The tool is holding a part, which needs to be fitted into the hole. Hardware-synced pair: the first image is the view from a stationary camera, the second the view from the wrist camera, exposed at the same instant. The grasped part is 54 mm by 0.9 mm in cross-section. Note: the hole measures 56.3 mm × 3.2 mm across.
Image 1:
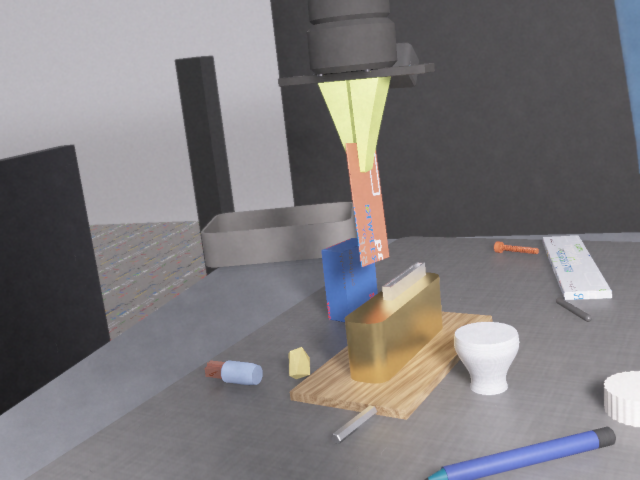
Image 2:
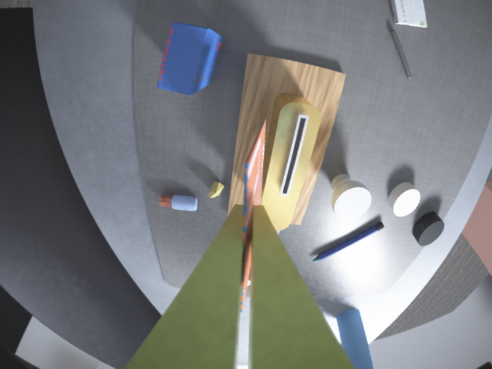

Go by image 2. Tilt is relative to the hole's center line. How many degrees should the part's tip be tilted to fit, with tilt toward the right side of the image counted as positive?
-3°
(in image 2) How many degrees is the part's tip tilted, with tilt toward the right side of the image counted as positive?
3°
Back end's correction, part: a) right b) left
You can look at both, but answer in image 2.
a
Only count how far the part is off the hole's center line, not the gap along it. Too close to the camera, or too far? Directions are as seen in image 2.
Too close.
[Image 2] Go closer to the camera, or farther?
Farther.
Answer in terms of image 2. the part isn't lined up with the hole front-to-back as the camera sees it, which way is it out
forward, toward the camera
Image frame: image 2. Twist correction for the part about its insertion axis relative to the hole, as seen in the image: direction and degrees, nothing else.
clockwise 6°
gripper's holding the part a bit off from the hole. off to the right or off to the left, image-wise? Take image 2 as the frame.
to the left
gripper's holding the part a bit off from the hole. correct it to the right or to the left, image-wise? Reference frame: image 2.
to the right
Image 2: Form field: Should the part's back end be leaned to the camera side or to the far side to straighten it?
The back end should be leaned 10° to the far side.
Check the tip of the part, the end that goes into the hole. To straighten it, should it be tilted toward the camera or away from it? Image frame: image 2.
Toward the camera
